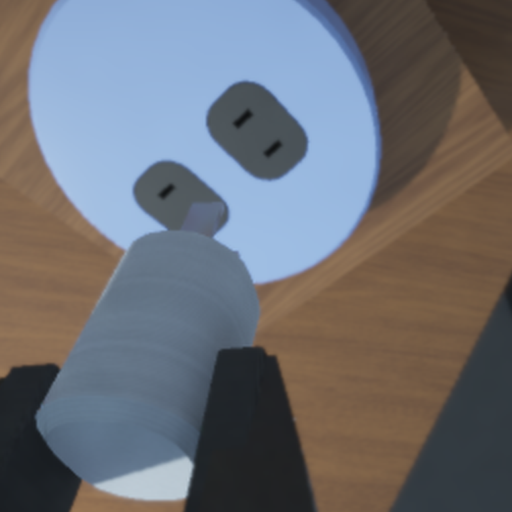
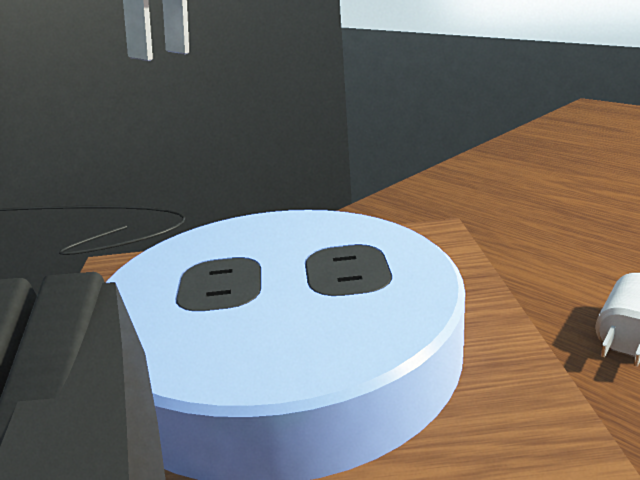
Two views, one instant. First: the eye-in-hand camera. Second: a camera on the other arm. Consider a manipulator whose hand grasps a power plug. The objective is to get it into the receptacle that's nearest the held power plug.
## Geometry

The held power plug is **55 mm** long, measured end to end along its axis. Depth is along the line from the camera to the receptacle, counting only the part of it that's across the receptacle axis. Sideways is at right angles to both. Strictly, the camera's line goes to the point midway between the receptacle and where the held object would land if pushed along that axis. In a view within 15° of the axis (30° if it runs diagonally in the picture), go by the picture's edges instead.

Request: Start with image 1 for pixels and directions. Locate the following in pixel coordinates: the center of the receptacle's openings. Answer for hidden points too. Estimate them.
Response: (258, 134)
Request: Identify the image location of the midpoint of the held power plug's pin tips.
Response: (217, 229)
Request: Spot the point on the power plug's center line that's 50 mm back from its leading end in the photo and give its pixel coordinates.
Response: (139, 436)
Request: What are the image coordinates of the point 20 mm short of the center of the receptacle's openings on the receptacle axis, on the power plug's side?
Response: (251, 163)
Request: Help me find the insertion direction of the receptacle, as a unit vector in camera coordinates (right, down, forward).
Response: [-0.05, -0.69, 0.72]
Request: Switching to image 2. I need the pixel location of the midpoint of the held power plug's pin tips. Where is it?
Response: (159, 56)
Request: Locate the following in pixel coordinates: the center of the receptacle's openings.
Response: (219, 282)
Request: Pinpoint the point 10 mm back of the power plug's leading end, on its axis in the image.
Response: (156, 12)
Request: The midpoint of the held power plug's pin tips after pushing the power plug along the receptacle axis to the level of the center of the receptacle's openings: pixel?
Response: (203, 294)
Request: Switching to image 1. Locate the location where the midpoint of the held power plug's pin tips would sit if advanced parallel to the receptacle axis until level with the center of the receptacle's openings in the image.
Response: (252, 110)
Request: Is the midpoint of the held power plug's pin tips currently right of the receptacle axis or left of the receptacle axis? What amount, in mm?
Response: left, 3.6 mm
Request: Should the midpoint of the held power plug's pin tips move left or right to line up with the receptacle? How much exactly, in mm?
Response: right, 3.6 mm
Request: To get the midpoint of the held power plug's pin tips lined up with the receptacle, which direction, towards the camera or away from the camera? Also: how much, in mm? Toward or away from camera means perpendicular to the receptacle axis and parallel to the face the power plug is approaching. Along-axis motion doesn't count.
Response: away, 6.8 mm
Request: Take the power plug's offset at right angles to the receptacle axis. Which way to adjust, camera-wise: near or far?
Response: Far.
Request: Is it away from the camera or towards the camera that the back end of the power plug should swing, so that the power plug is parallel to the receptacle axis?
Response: towards
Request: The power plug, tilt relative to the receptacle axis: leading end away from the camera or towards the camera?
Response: towards
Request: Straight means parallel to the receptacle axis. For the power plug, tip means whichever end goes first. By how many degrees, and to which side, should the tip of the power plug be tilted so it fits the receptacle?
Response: 3.1° to the left
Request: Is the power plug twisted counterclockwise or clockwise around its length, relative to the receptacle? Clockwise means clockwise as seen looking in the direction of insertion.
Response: clockwise
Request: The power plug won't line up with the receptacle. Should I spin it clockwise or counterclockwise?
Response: Spin it 35.2° counterclockwise.
